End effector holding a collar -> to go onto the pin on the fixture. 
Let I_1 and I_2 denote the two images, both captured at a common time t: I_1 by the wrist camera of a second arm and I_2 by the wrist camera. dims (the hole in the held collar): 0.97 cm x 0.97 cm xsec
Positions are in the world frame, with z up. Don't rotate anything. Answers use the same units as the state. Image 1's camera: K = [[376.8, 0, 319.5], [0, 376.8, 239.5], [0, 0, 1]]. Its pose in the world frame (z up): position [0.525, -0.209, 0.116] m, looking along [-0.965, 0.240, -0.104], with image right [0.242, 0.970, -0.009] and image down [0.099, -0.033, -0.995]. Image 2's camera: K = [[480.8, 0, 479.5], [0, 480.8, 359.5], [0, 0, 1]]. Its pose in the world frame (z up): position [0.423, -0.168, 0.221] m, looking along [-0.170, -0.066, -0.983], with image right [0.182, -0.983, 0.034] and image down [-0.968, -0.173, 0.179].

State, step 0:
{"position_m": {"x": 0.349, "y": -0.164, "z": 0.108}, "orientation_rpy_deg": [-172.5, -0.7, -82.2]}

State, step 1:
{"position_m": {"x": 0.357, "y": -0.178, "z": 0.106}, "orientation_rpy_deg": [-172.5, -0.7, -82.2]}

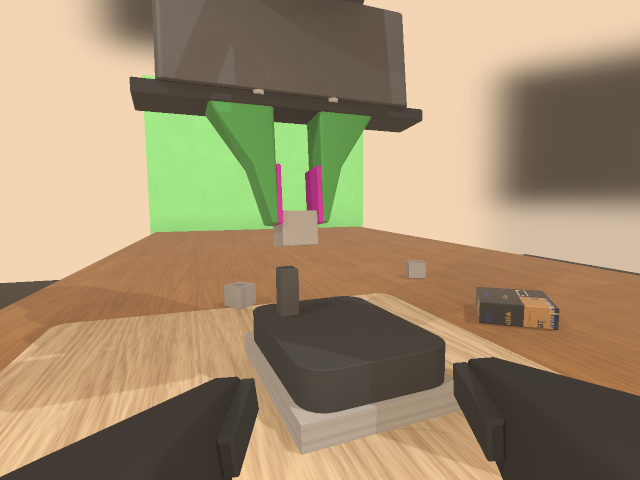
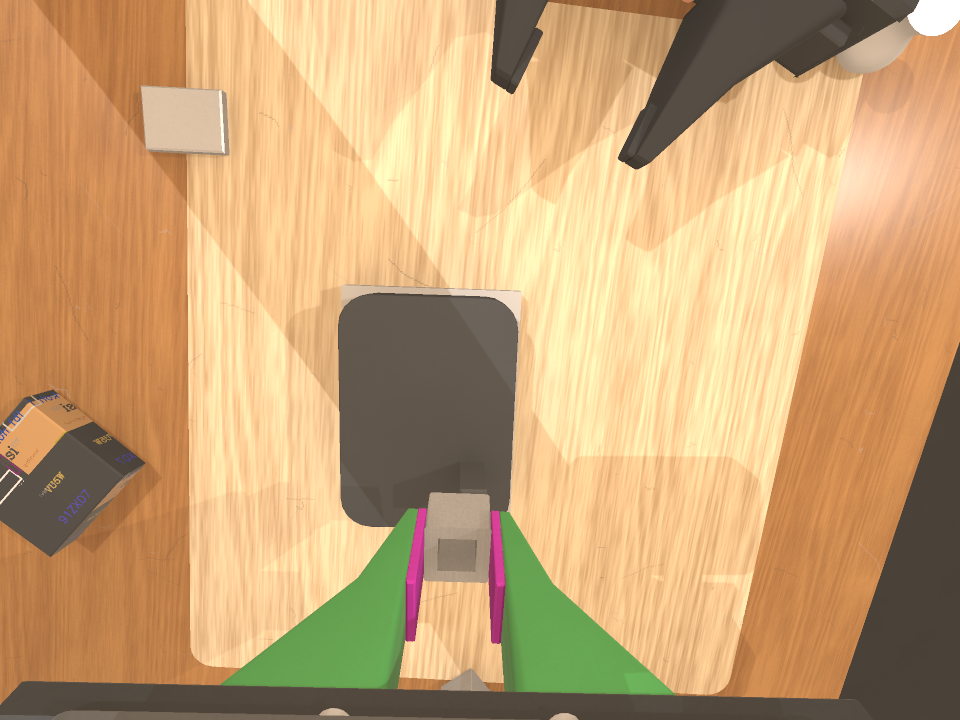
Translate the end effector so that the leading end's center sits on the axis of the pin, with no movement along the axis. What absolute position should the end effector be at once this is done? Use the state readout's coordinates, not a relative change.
{"x": 0.357, "y": -0.182, "z": 0.106}
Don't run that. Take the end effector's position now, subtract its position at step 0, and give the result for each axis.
{"x": 0.008, "y": -0.014, "z": -0.002}
